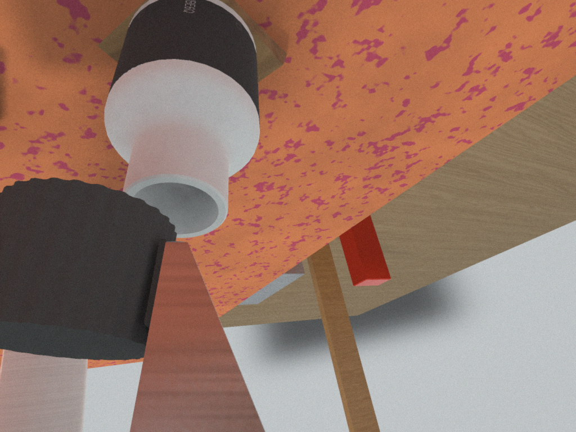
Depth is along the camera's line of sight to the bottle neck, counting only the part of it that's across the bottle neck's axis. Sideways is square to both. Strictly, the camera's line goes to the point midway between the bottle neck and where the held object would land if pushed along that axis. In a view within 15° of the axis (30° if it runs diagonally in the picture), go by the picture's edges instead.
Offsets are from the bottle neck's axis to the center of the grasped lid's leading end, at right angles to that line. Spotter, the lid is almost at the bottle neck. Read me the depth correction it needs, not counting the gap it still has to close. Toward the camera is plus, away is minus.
-16 mm
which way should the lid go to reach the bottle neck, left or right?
right
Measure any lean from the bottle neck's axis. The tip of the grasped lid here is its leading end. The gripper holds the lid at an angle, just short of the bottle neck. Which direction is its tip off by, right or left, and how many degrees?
Right, 3 degrees
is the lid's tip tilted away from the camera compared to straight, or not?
no
